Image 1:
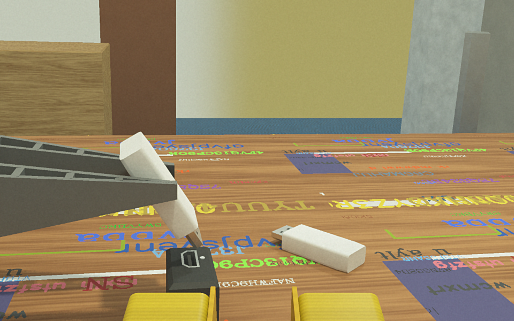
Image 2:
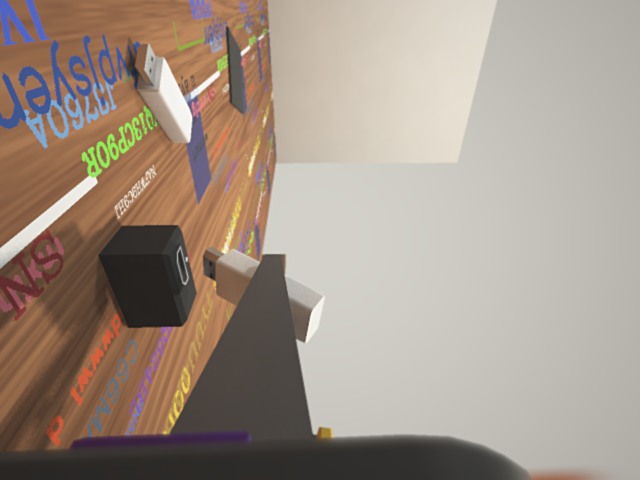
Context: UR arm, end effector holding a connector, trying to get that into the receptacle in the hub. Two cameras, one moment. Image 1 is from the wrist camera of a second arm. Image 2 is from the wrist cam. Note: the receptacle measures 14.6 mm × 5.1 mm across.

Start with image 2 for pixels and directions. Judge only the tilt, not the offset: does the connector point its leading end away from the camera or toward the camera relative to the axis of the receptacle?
away
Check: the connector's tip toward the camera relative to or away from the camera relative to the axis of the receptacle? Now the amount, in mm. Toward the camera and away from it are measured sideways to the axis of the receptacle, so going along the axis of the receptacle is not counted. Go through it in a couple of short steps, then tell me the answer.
Image 2: leading end at (206, 262), receptacle at (182, 267)
Image 1: leading end at (196, 239), receptacle at (189, 258)
Let g be the gap along the axis, d the offset away from image 2's camera, and s the offset downward in image 2
s ≈ -1.8 mm
In image 2 it looks 9.2 mm out along the axis: 0.95 g + 0.32 d = 9.2
In image 1 it looks 2.9 mm across the axis (right is positive): 0.84 d - 0.55 s = 2.9
Solving: g = 8.9 mm, d = 2.3 mm
Final answer: away, 2.3 mm
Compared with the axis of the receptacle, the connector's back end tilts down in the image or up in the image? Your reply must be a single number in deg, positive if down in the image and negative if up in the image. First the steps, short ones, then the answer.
Leading end at (206, 262)
50 mm back along its center line: (313, 319)
If it were straight, that would be at (330, 260)
The difference has a component of 55.2 px down in the image
At about 2.62 px/mm, that's 55.2 / 2.62 = 21.1 mm
Its back end leans asin(21.1 / 50) = 25° that way, so its leading end points up in the image
Final answer: 25
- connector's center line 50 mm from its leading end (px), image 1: (131, 146)
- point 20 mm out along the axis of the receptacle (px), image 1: (190, 214)
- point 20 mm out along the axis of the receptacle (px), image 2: (233, 266)
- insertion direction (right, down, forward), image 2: [-1.00, 0.01, -0.05]
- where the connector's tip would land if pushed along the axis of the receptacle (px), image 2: (184, 262)
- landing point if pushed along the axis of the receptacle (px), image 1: (196, 258)
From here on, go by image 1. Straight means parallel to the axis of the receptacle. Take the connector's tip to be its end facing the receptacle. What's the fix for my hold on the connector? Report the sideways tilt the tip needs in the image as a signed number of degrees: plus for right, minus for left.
-30°
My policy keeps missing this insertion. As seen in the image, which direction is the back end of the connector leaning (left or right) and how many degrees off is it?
Left, 30 degrees
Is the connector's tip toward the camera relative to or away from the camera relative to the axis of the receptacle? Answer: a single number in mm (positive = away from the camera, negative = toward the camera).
0.3
